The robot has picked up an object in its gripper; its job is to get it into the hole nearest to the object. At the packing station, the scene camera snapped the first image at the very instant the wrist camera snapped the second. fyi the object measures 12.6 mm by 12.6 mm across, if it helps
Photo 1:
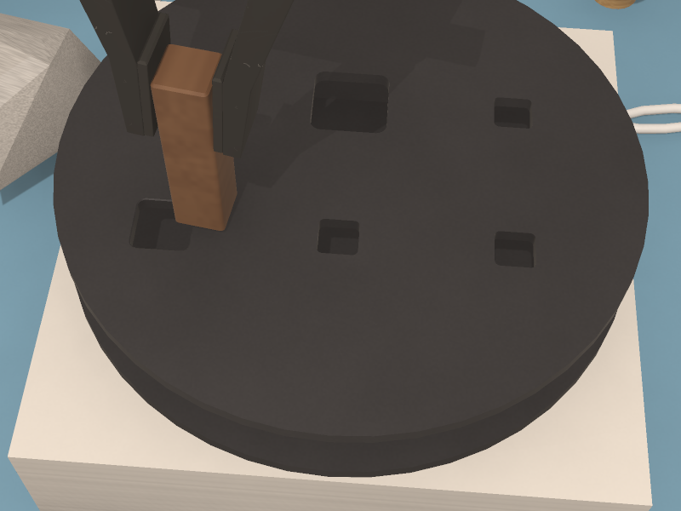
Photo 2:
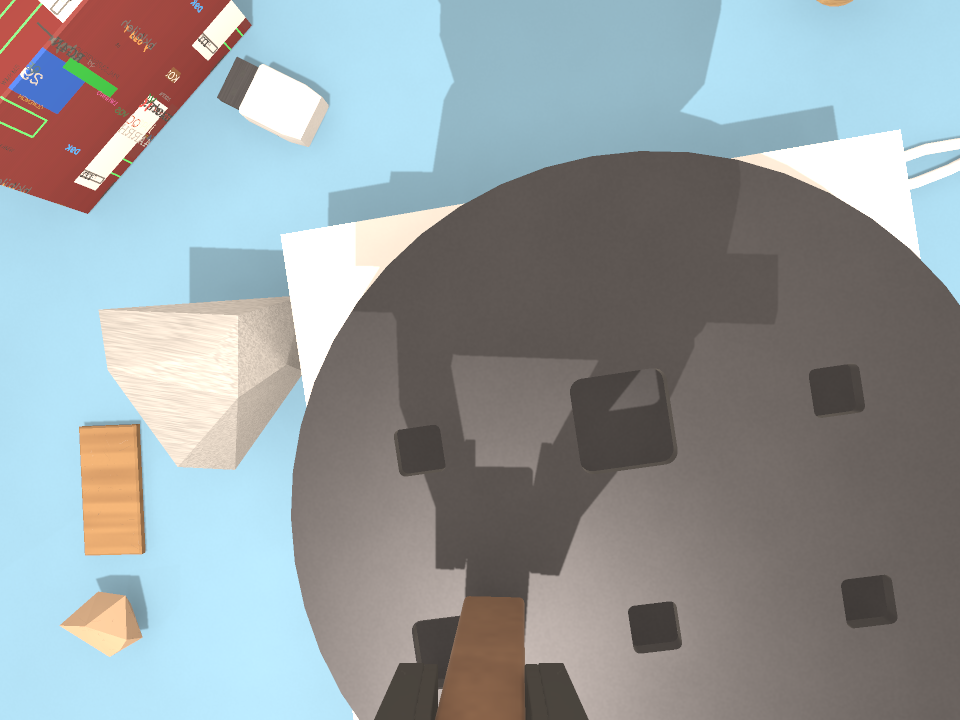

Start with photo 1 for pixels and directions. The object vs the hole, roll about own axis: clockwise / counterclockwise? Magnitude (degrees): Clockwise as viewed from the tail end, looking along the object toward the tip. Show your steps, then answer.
Across its tip, its midline runs from (184, 203) to (229, 211)
Matched to the hole, that would run from (183, 205) to (229, 209)
So it's rolled about 9° clockwise
Final answer: Clockwise, 9°
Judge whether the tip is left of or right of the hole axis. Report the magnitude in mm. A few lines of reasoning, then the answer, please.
Tip at (206, 207), hole at (162, 224)
Gap along the axis ≈ 1.3 mm
Pushed straight in, it lands at (207, 210)
Its miss has a component of 46.1 px right
Scale that way ≈ 4.09 px/mm
Offset = 46.1 / 4.09 = 11.3 mm
Final answer: Right, 11.3 mm
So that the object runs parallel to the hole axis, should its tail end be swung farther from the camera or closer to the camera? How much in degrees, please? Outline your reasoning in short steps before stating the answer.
If it were straight, the object would be seen about 36° from end-on
It's seen about 36° from end-on
Its tail end leans 36 - 36 = 0°
Final answer: 0°
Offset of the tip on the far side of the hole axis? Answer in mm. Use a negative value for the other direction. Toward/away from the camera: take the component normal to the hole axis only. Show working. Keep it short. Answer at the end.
Photo 1: tip at (206, 207), hole at (162, 224)
Photo 2: tip at (494, 625), hole at (450, 652)
Let g be the gap along the axis, d the offset away from photo 1's camera, and s the offset to the right in photo 1
s ≈ 11.3 mm
In photo 1 it looks 2.0 mm out along the axis: 0.57 g + 0.82 d - 0.03 s = 2.0
In photo 2 it looks -7.1 mm out along the axis: 0.44 g - 0.7 d - 0.56 s = -7.1
Solving: g = 1.3 mm, d = 1.9 mm
Final answer: 1.9
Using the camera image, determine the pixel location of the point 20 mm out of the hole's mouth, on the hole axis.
(152, 175)
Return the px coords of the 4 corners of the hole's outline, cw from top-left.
(138, 198), (196, 202), (187, 250), (128, 246)
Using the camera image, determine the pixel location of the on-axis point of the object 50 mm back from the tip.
(186, 69)
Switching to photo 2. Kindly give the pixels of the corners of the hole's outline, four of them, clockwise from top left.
(411, 623), (478, 614), (488, 682), (421, 689)
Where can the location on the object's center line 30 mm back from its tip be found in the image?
(485, 705)
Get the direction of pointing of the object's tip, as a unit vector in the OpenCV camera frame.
[0.07, -0.01, 1.00]
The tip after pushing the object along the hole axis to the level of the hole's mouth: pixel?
(494, 623)
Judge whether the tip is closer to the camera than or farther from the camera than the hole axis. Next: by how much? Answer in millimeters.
Closer, 8.0 mm
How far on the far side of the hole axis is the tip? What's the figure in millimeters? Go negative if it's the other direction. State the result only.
-8.0
